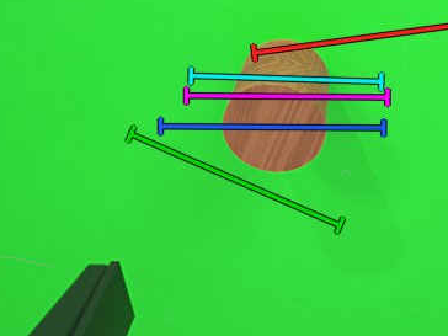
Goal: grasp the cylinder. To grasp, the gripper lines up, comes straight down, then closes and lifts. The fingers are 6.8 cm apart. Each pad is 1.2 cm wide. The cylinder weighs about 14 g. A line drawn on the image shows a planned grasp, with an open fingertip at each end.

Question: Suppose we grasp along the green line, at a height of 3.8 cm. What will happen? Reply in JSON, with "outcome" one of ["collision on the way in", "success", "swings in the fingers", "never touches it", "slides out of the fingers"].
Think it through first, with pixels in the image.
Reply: Open fingertips: (131, 134) and (339, 225)
Way in: clear.
Between the pads: nothing. They close 0.5 cm short of it.
Answer: {"outcome": "never touches it"}
